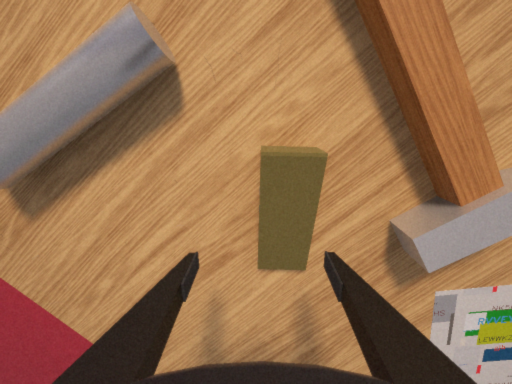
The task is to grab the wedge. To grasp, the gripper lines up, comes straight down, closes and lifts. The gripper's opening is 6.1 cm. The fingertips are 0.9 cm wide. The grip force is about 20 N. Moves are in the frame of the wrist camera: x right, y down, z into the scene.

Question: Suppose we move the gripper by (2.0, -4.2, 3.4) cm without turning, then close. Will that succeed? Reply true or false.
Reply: true

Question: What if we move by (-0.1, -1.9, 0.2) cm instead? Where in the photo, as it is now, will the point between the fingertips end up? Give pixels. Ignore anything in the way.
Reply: (259, 220)

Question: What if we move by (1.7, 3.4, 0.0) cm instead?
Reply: (295, 329)
